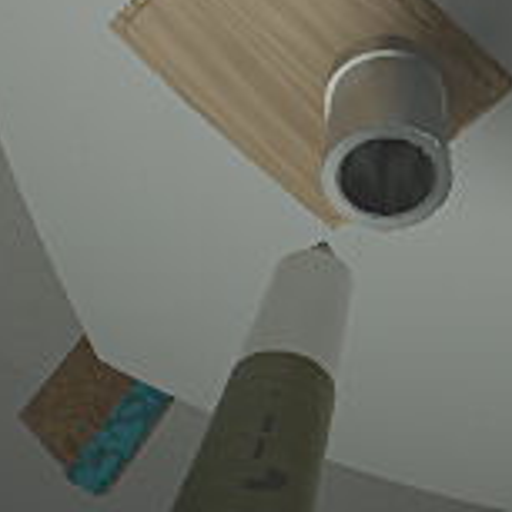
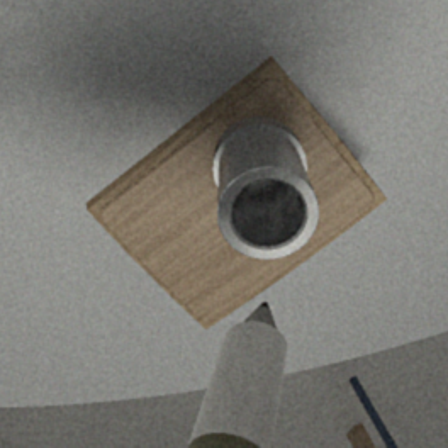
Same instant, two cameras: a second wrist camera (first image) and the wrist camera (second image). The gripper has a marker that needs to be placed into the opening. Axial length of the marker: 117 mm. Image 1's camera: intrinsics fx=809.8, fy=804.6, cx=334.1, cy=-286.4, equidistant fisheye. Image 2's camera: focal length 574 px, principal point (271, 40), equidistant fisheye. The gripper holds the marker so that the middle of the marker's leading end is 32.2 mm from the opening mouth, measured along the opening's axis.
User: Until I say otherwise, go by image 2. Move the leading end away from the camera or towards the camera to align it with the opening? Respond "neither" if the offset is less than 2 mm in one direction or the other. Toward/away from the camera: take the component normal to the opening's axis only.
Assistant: Towards

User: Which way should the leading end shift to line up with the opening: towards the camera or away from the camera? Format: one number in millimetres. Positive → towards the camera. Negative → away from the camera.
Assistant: 12.9

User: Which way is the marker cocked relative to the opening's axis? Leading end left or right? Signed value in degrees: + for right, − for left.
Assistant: 11
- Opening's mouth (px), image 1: (386, 179)
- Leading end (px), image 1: (323, 244)
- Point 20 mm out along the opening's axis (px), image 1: (387, 222)
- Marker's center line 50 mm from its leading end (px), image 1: (290, 362)
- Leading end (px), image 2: (265, 303)
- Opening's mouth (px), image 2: (268, 215)
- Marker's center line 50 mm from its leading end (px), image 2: (234, 429)
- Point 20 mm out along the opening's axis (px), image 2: (273, 242)
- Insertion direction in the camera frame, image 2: [-0.08, -0.11, 0.99]
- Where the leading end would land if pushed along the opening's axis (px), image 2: (258, 251)
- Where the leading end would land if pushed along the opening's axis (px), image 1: (331, 173)
